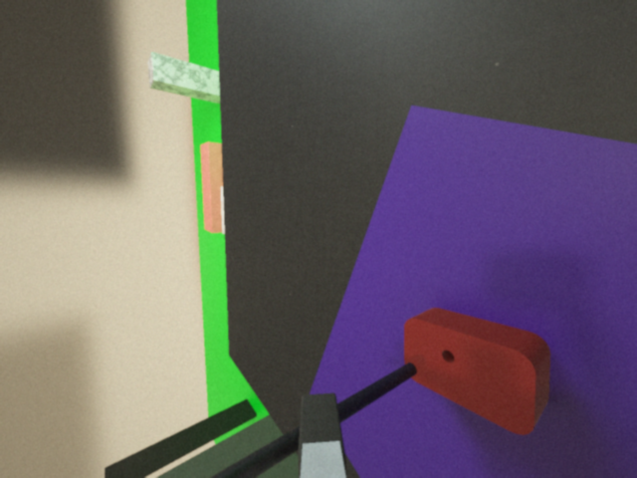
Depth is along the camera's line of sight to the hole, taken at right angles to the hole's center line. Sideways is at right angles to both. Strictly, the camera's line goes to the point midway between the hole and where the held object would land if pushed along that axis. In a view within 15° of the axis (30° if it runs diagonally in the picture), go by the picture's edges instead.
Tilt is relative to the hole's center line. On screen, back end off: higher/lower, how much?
Higher, 2°
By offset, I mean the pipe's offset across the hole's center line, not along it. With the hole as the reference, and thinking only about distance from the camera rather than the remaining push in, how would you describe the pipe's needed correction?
Closer to the camera
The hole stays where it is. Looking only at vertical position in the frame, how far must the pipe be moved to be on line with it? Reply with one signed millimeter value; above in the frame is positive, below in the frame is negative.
-6 mm
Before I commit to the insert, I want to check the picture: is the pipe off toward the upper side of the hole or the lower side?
It's off toward the upper side in the picture.
